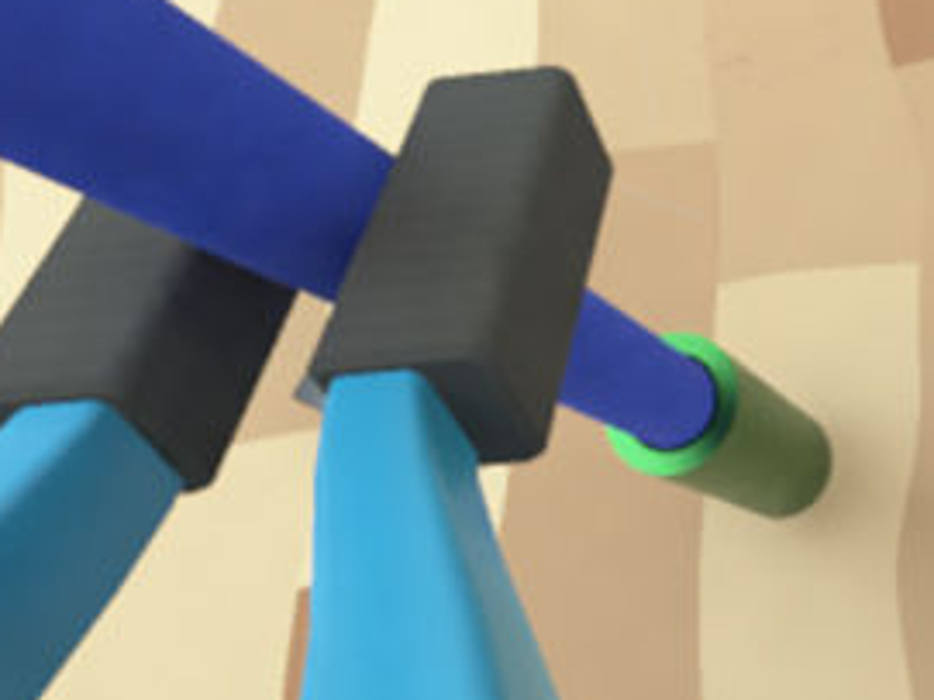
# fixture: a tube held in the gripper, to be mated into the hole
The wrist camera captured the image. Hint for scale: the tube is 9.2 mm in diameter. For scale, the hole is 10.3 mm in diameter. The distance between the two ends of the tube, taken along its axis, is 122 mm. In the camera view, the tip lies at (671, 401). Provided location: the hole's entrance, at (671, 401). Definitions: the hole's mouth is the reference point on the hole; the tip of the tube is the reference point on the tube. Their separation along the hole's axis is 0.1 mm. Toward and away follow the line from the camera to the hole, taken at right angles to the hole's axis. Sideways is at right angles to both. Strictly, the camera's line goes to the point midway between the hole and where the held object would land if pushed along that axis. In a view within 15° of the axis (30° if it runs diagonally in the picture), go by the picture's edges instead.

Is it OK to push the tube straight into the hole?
Yes. It's lined up and straight, so push it straight in.
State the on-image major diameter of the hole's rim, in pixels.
105 px
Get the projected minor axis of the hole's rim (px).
90 px
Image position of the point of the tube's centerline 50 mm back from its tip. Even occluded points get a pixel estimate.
(463, 285)
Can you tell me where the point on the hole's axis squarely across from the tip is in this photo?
(671, 401)
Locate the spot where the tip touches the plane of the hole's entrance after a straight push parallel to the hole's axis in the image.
(671, 401)
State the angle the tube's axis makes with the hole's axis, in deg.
0 degrees
